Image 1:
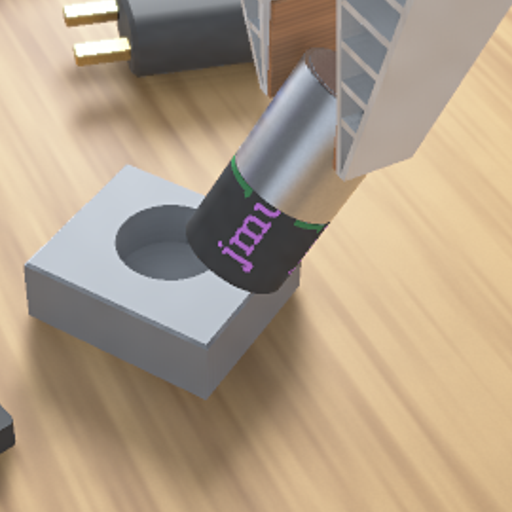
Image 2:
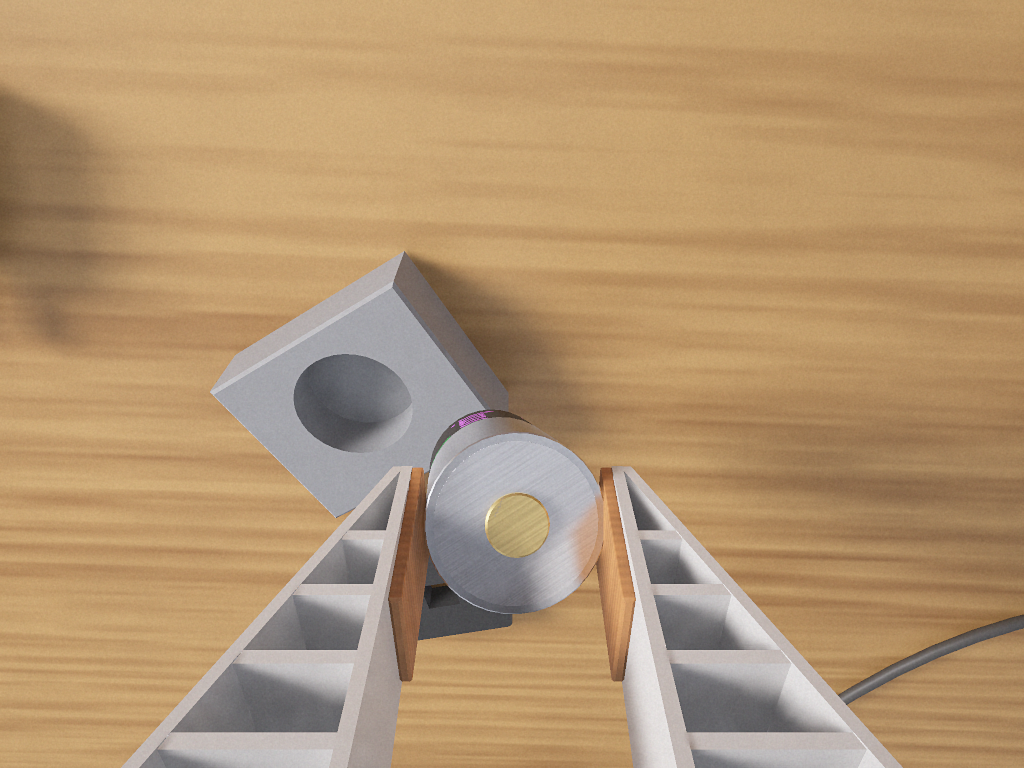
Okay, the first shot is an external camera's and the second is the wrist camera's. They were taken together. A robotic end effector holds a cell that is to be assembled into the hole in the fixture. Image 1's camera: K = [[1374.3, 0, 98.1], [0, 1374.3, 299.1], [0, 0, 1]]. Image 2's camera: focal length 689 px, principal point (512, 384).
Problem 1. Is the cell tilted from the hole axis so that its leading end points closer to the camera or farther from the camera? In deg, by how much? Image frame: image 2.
31° farther
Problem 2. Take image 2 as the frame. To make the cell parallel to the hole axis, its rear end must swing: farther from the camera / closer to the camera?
Farther
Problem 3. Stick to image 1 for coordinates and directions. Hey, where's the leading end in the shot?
(233, 254)
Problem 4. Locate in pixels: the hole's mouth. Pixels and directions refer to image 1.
(170, 241)
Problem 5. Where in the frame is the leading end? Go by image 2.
(490, 470)
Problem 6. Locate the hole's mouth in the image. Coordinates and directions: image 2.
(353, 405)
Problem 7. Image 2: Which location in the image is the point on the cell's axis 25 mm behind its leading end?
(501, 491)
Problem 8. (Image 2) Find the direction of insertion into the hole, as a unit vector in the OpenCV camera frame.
[0.00, -0.53, 0.85]
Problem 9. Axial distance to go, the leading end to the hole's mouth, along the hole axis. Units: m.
0.0243 m
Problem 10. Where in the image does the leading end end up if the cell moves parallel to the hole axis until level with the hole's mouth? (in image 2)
(493, 407)
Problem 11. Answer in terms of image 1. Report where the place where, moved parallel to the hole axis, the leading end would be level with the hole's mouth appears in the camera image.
(230, 327)
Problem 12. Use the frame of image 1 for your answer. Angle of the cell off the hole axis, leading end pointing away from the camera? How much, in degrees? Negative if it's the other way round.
-9
